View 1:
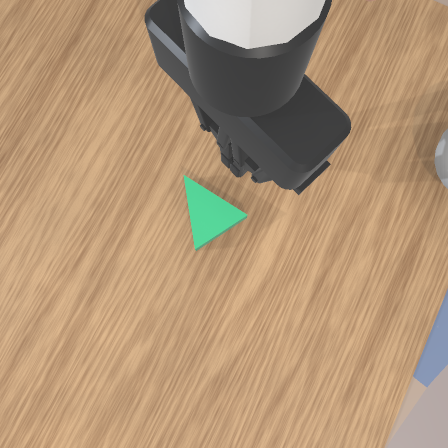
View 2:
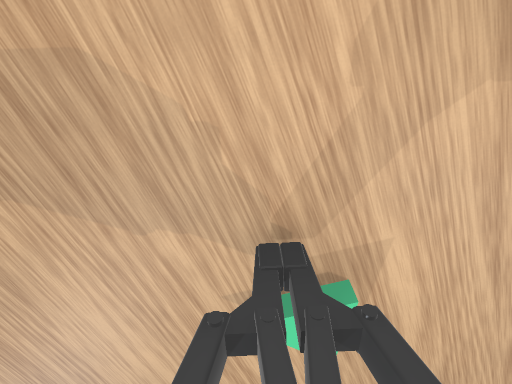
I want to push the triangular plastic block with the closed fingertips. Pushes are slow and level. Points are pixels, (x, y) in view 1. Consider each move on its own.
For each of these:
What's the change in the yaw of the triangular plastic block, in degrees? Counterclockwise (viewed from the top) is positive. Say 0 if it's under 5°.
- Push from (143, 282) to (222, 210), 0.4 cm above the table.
34
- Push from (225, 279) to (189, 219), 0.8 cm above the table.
-57
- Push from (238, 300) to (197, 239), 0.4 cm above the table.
-30
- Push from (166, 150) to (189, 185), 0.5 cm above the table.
0
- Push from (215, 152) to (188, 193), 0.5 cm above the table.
31
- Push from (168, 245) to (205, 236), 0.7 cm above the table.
31
